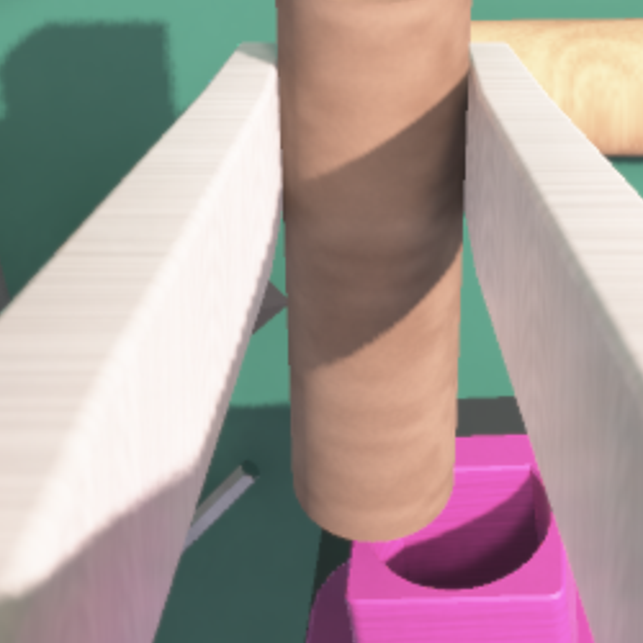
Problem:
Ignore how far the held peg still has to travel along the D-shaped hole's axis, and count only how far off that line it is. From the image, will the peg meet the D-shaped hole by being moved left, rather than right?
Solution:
No

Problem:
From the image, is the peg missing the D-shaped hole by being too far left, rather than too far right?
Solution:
Yes

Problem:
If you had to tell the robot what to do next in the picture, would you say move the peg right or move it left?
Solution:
I'd say move it right.

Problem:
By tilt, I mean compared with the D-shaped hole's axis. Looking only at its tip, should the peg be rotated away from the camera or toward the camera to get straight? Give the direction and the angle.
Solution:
Toward the camera, 5°

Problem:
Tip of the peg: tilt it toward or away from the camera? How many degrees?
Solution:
Toward, 5°

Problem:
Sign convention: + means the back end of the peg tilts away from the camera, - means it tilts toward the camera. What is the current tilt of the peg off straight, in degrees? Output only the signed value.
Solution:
-5

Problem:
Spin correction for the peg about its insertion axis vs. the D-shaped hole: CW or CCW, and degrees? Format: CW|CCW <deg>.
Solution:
CW 5

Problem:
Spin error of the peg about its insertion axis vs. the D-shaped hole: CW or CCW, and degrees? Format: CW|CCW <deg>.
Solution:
CCW 5

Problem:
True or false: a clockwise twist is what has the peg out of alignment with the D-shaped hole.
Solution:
False

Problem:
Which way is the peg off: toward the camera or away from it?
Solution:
Away from the camera, 3.1 mm.

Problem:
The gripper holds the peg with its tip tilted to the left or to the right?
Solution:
The tip is tilted to the left.

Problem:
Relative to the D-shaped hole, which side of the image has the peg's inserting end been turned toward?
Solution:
Left

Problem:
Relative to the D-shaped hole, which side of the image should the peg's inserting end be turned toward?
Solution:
Right
